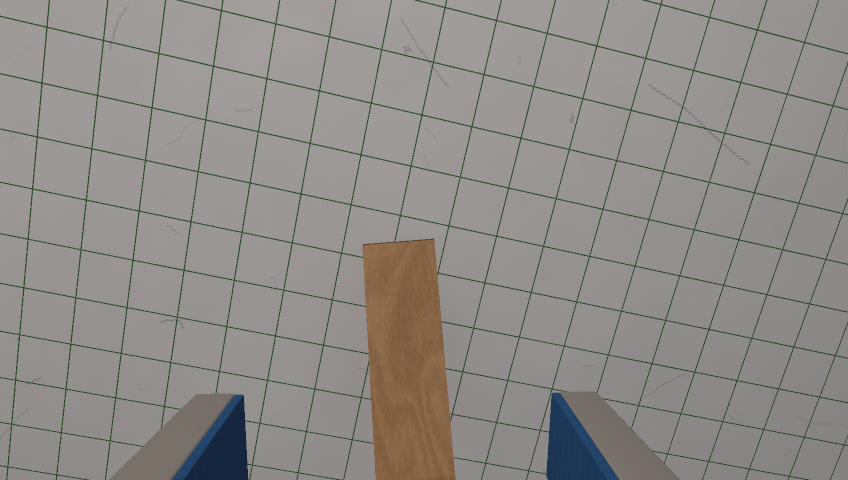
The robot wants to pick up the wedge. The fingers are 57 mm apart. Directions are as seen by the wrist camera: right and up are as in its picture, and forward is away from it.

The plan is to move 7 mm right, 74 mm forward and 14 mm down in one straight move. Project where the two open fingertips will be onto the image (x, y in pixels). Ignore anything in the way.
(348, 383) and (509, 382)

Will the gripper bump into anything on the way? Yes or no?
No

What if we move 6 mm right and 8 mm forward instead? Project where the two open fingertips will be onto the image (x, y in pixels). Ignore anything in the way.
(290, 420) and (565, 418)

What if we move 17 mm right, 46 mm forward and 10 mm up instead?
(367, 334) and (561, 334)

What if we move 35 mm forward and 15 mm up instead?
(299, 323) and (512, 323)
